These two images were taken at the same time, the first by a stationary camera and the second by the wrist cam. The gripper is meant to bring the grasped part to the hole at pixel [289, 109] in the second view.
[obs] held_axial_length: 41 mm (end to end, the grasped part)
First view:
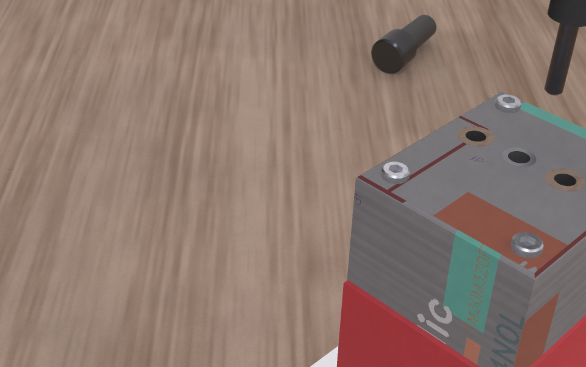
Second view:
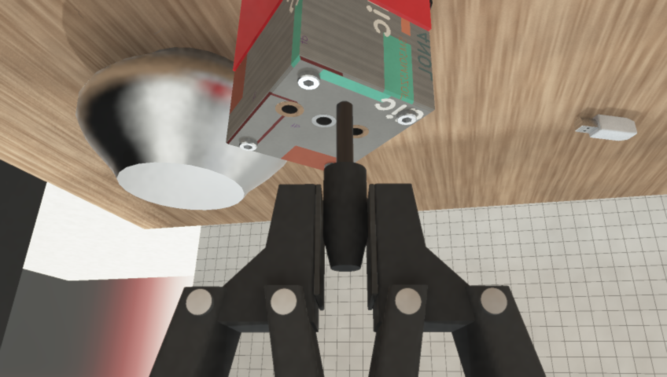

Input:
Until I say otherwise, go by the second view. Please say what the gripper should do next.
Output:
Shift the grasped part 0.0140 m left and 0.0134 m away from the camera. Then guide it straight in.
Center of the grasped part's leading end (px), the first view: (553,92)
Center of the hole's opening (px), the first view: (475,136)
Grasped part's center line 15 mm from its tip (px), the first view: (568,29)
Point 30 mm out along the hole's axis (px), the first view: (498,5)
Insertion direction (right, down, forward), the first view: [-0.03, 0.81, 0.58]
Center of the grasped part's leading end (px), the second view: (344,104)
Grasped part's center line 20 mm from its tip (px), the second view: (345,179)
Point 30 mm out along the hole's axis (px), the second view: (282,212)
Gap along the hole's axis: 0.0062 m
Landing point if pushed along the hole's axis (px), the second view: (344,82)
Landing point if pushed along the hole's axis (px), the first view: (547,116)
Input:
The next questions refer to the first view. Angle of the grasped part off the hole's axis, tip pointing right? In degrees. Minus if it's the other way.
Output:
-1.0
